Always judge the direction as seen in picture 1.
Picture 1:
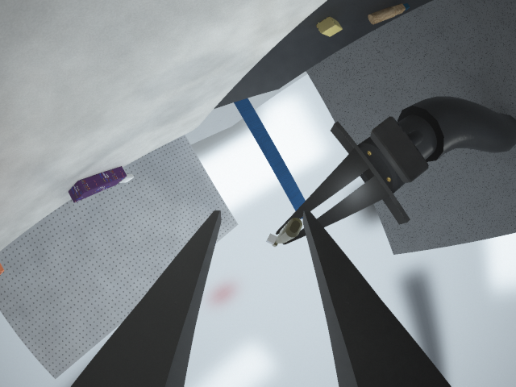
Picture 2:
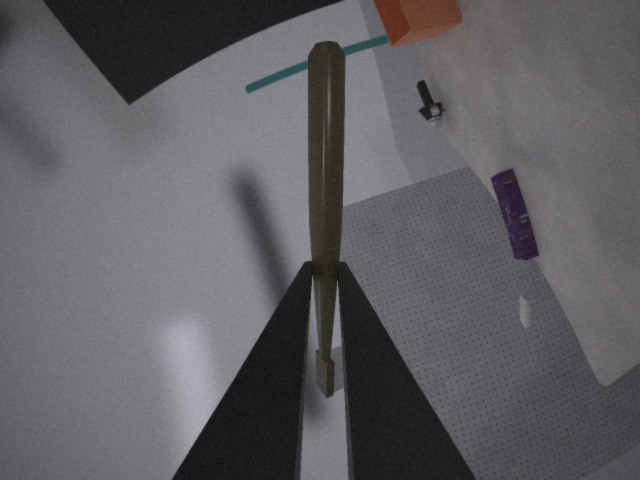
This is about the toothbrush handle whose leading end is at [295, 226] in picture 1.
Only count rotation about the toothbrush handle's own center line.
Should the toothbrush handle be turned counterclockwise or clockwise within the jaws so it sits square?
clockwise
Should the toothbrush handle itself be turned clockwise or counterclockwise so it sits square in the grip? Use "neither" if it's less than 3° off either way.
clockwise
